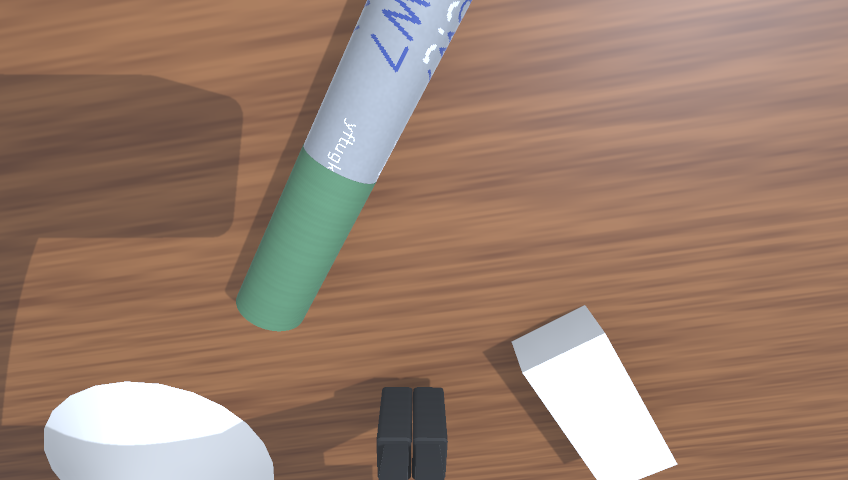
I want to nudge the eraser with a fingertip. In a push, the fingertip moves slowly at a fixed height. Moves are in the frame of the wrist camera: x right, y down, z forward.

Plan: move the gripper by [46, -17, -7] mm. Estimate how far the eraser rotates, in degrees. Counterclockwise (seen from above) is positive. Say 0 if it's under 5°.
-38
